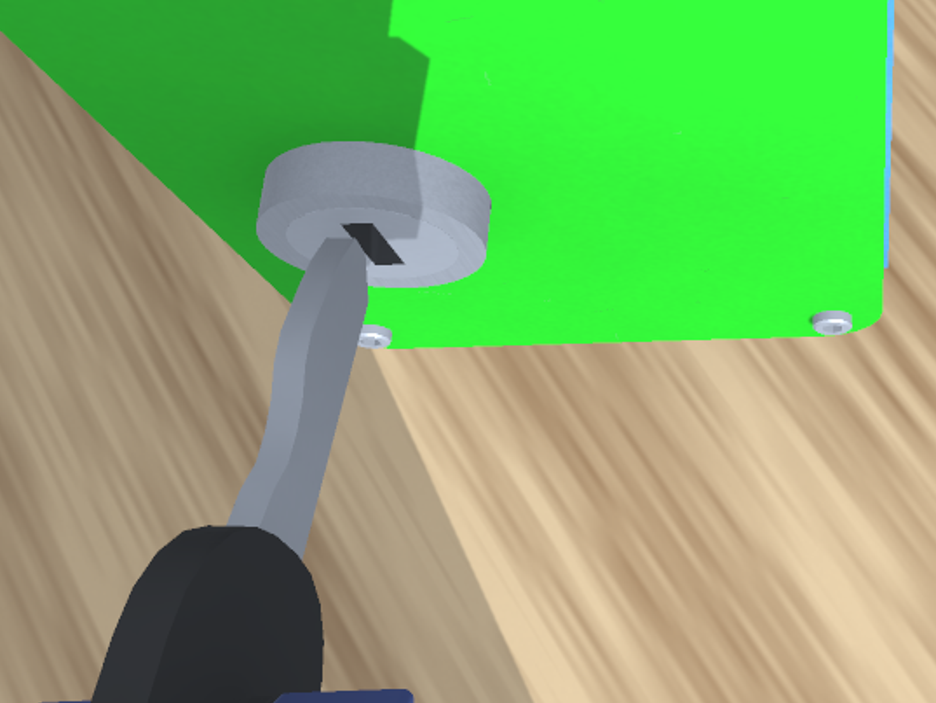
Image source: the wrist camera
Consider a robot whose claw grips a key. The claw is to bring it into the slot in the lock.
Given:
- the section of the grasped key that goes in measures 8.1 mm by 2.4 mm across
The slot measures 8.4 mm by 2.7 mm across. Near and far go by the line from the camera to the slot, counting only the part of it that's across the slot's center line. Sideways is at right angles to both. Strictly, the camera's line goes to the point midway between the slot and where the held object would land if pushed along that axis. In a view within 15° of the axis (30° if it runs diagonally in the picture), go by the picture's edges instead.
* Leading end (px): (346, 245)
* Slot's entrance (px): (373, 244)
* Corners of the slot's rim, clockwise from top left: (339, 223), (372, 222), (405, 264), (375, 265)
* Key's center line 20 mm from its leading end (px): (284, 470)
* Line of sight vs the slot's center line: 65.8 degrees
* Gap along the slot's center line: 1.8 mm
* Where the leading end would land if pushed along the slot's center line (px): (348, 225)
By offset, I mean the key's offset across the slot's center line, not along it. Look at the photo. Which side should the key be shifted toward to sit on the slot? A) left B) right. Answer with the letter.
B
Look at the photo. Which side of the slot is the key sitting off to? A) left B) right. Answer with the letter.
A
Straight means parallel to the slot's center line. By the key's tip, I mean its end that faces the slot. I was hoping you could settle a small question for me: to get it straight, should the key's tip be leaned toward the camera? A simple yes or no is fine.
Yes
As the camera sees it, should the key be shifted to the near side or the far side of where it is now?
the far side
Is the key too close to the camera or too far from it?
Too close
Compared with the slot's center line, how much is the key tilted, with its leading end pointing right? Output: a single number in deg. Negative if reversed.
5.8
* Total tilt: 8.1 degrees
